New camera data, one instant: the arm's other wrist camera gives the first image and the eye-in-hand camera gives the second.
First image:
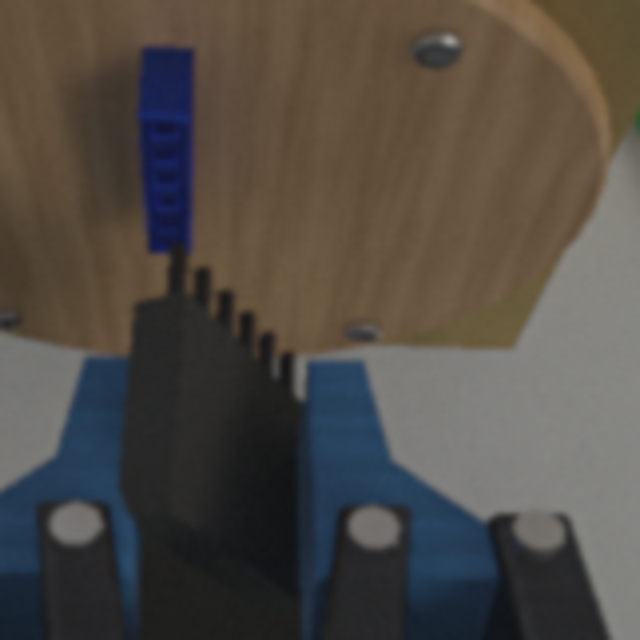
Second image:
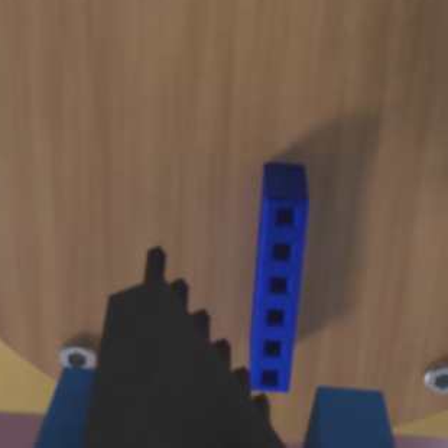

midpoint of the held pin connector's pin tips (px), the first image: (237, 303)
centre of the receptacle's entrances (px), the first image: (167, 193)
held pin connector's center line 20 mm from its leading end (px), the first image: (228, 468)
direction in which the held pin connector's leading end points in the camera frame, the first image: [0.05, -0.90, 0.42]
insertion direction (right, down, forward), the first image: [0.03, -0.94, 0.34]
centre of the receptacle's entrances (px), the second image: (277, 302)
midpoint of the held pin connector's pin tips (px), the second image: (212, 329)
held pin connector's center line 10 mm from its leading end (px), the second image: (209, 403)
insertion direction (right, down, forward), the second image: [0.03, -0.39, 0.92]
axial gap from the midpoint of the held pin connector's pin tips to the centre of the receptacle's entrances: 10.9 mm
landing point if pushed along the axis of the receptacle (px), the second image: (215, 269)
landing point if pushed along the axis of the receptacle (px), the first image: (240, 216)
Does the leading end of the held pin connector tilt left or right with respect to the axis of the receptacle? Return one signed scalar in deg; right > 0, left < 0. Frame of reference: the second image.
-1
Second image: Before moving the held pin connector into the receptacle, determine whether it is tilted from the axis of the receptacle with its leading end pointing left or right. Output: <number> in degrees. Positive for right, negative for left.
-1
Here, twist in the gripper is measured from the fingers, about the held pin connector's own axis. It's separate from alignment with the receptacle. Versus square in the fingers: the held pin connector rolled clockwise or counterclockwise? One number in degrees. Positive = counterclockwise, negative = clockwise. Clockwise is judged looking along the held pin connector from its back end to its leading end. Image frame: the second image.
30
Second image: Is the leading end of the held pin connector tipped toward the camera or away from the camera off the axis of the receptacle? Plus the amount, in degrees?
6° toward
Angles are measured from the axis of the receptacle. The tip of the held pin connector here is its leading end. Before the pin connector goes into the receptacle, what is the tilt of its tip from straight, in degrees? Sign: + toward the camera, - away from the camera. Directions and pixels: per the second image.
+6°
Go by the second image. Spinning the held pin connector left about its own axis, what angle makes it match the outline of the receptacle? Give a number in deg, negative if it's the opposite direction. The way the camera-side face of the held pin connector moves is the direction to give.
-30
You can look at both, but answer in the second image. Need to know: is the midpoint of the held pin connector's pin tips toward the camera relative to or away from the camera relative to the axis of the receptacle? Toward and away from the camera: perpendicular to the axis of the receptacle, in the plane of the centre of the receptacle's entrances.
toward
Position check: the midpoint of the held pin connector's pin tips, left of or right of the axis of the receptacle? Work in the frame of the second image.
left
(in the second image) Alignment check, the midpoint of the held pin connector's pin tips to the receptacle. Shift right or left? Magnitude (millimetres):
7.9 mm right
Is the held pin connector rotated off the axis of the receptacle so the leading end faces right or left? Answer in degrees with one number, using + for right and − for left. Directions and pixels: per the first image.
1
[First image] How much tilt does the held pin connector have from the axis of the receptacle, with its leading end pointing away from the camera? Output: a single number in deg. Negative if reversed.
5
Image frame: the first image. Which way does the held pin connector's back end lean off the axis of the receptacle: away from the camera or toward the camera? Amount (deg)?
5° toward
